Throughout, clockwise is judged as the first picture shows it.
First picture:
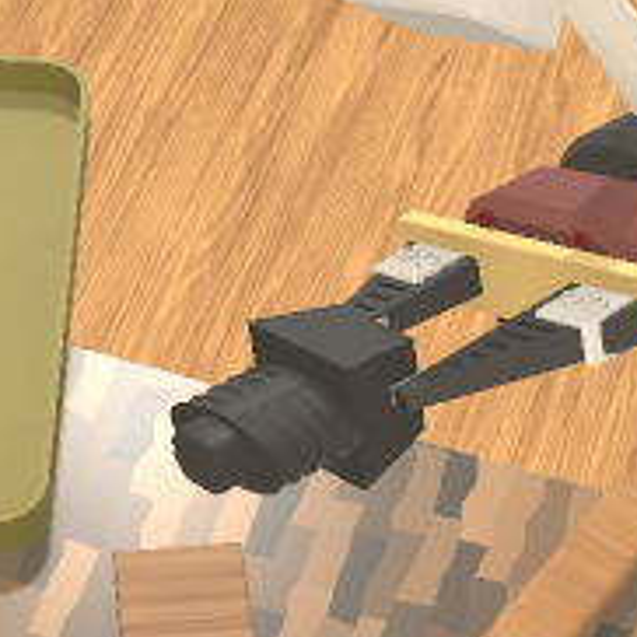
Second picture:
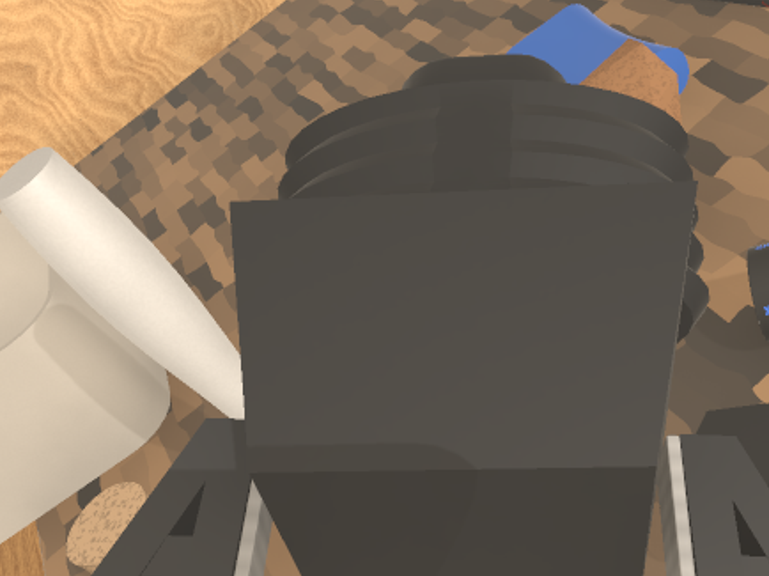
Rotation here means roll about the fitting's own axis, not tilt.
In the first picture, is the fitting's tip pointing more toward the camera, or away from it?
Toward

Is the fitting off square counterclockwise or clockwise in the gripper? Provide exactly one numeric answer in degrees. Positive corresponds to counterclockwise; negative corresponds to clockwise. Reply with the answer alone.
-6.2
